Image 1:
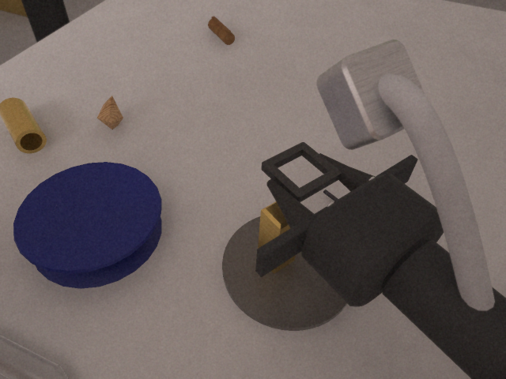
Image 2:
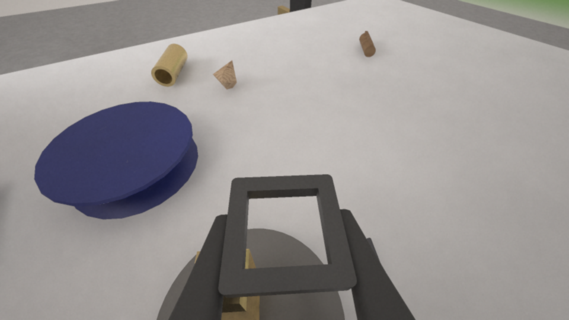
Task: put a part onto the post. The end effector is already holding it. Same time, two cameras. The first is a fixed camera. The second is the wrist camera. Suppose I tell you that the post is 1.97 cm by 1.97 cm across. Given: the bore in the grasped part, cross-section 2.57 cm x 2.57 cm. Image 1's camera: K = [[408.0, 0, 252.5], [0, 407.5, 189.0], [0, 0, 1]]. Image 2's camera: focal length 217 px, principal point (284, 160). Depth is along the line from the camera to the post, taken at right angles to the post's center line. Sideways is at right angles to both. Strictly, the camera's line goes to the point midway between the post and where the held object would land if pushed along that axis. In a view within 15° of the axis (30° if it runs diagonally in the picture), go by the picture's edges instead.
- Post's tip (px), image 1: (282, 210)
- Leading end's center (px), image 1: (300, 173)
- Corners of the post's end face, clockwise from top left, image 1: (265, 208), (284, 197), (299, 212), (280, 224)
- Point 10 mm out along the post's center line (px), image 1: (283, 200)
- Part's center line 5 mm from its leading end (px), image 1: (301, 168)
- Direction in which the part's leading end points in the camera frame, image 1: [-0.04, 0.68, 0.73]
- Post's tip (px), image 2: (218, 277)
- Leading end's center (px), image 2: (284, 230)
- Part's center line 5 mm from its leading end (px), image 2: (284, 224)
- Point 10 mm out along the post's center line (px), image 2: (211, 270)
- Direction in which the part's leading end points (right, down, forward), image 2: [-0.01, 0.64, 0.77]
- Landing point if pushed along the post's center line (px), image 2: (284, 241)
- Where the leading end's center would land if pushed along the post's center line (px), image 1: (298, 185)

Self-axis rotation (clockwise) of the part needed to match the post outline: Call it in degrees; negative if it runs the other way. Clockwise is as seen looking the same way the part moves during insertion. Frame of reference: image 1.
0

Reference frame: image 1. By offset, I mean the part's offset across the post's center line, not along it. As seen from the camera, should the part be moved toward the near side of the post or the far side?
near

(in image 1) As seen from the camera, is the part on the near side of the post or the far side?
far

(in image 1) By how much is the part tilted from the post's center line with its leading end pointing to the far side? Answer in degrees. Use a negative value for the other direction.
0
